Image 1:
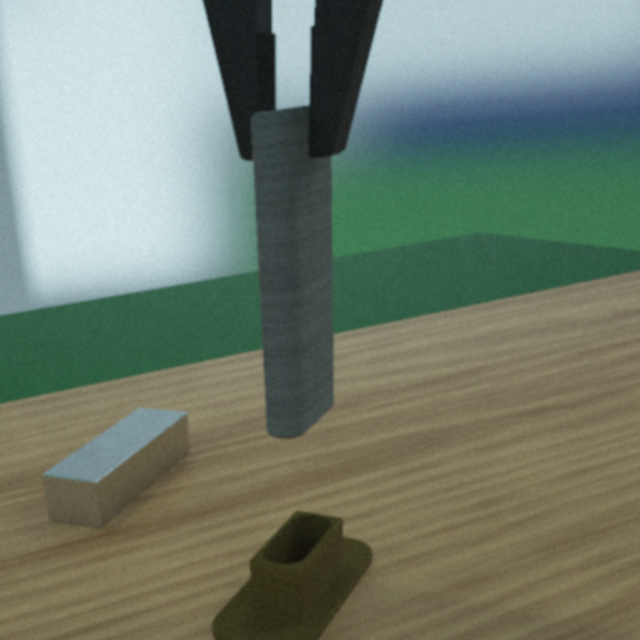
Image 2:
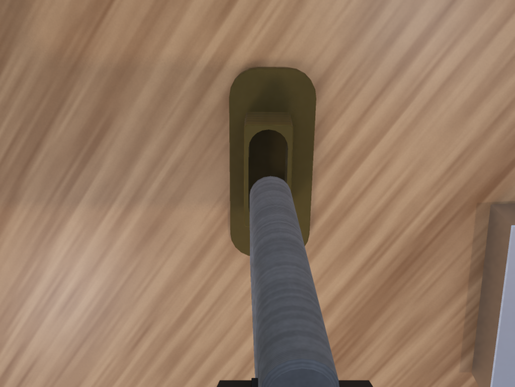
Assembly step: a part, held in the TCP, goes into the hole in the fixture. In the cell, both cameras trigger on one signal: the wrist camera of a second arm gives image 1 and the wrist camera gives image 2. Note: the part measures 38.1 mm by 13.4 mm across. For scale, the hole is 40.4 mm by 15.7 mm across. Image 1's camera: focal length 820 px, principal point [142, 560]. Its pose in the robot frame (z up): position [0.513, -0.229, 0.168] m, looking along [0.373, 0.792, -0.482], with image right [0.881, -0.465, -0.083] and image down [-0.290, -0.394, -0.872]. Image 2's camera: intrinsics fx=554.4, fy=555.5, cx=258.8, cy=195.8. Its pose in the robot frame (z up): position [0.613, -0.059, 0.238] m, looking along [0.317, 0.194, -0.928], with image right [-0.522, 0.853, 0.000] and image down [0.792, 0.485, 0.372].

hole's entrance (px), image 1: [298, 538]
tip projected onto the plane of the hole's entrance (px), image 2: [268, 182]
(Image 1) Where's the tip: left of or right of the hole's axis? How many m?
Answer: right, 0.0006 m
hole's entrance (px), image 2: [267, 178]
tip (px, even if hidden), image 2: [269, 229]
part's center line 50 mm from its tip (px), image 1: [296, 266]
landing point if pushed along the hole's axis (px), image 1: [300, 535]
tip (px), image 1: [301, 420]
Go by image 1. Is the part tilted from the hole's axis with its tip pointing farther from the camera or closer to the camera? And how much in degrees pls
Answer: 0 degrees
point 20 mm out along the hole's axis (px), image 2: [268, 196]
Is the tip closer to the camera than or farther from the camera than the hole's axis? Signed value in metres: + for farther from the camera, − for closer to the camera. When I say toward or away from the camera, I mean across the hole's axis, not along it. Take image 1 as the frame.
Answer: 0.0019
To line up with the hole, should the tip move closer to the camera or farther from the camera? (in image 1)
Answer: closer
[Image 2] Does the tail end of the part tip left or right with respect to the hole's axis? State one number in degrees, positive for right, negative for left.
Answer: 2
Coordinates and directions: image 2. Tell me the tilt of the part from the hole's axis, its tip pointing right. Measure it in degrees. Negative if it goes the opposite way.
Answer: -2
